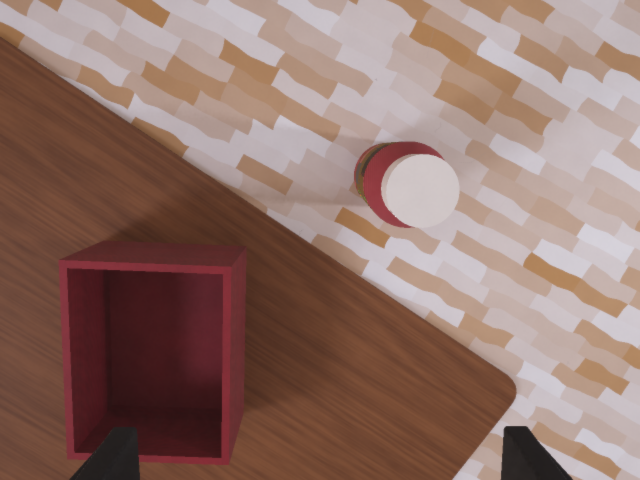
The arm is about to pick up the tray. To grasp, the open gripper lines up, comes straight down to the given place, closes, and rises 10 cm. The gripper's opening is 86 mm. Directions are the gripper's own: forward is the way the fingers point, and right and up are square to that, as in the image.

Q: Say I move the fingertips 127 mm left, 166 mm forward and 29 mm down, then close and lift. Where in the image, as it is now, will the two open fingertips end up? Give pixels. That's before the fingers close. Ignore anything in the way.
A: (10, 339) and (166, 338)

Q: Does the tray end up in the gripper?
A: Yes

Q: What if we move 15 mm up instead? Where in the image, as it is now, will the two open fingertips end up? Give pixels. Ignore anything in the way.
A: (136, 407) and (504, 406)

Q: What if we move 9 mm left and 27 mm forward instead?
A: (140, 412) and (439, 411)

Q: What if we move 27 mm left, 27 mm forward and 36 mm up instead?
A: (66, 292) and (378, 291)

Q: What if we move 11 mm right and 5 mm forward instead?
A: (193, 455) and (540, 454)
